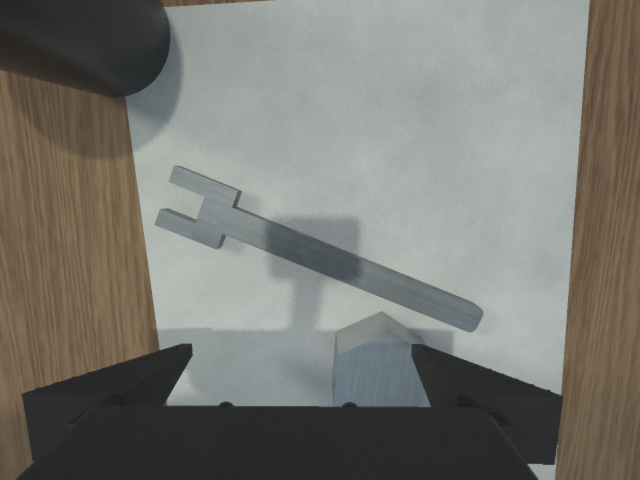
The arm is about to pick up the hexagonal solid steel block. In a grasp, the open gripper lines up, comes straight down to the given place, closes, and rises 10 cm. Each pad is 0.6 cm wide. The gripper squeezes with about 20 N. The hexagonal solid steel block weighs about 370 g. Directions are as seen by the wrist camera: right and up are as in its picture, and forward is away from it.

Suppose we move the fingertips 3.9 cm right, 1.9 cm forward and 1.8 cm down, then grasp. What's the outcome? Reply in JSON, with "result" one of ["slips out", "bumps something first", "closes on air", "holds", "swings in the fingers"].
{"result": "holds"}

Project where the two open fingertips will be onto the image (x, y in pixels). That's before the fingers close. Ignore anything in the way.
(284, 373) and (478, 373)

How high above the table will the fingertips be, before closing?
1.5 cm
